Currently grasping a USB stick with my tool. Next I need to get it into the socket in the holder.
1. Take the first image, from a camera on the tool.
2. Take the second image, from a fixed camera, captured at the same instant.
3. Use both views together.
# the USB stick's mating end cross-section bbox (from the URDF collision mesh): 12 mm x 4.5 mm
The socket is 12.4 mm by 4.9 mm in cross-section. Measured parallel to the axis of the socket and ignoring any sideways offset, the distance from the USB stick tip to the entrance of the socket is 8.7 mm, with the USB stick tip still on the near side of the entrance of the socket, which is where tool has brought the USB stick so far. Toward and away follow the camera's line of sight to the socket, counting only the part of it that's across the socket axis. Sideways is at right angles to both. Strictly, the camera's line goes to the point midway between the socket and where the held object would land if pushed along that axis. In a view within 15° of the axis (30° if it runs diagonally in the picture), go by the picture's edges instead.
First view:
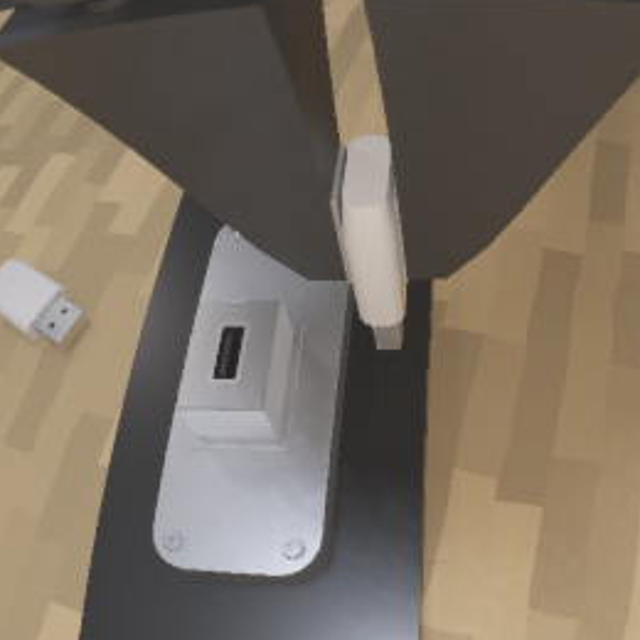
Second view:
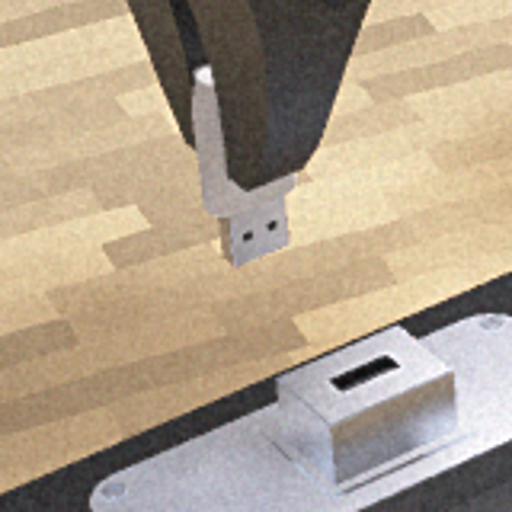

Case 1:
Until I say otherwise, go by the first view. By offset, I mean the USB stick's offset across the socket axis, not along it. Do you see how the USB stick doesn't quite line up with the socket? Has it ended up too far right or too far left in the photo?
It's ended up too far right.

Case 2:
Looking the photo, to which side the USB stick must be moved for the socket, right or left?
Left
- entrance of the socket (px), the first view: (229, 352)
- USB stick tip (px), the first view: (390, 322)
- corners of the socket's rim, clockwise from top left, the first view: (223, 326), (245, 326), (235, 379), (212, 379)
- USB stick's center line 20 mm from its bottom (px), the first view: (380, 255)
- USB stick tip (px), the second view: (256, 251)
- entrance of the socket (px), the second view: (364, 373)
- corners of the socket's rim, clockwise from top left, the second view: (327, 380), (386, 354), (401, 366), (342, 393)
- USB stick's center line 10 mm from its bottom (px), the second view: (251, 206)
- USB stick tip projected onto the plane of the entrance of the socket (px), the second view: (261, 291)
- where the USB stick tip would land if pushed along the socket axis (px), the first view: (394, 347)

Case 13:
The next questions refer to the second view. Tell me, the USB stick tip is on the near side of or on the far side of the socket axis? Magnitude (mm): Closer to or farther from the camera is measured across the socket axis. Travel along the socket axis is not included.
29.2 mm to the far side

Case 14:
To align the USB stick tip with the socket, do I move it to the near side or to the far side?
near side
